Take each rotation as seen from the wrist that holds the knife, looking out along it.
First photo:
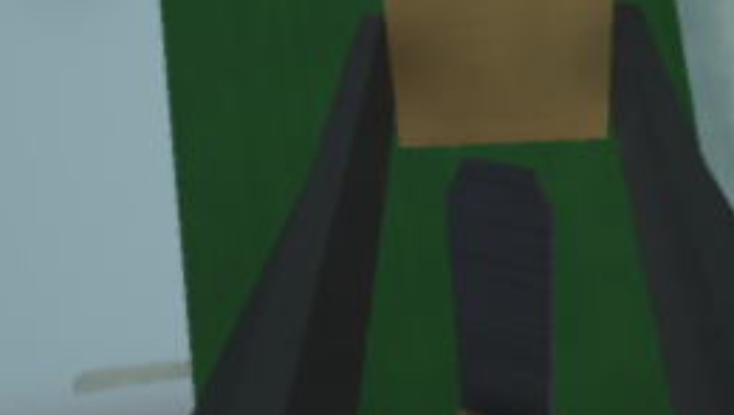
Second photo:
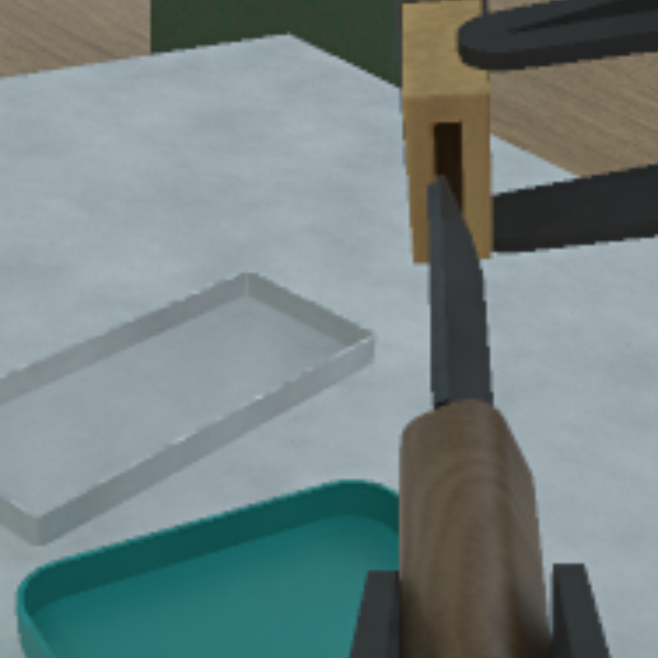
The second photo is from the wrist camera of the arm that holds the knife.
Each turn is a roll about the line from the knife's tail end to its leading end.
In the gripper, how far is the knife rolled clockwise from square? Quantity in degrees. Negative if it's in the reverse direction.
-21
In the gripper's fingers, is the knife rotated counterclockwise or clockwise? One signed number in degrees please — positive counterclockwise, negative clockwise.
+21
